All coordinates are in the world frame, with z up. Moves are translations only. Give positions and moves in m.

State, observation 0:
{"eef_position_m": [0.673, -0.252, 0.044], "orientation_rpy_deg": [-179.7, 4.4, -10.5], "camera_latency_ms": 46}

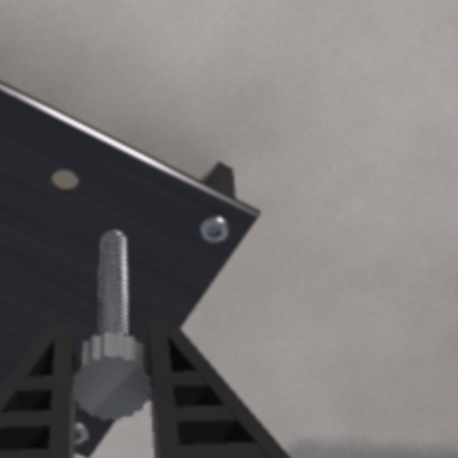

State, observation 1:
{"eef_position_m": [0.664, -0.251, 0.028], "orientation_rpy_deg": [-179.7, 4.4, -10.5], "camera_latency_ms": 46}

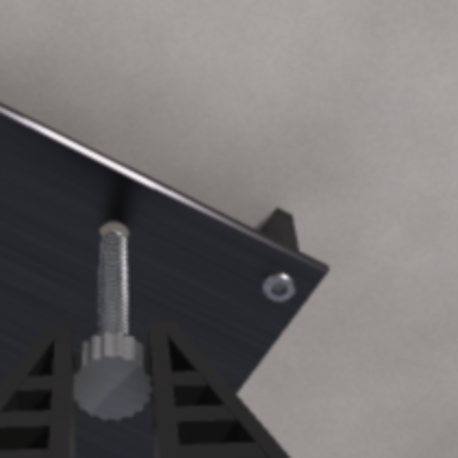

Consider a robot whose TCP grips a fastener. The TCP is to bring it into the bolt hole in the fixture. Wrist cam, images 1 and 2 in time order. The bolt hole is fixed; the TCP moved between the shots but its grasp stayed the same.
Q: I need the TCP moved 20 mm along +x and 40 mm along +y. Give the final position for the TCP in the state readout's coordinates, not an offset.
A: [0.684, -0.211, 0.028]

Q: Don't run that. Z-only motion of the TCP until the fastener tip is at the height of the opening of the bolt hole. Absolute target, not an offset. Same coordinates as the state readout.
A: [0.664, -0.251, 0.027]

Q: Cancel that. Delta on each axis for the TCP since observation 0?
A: [-0.009, 0.001, -0.016]
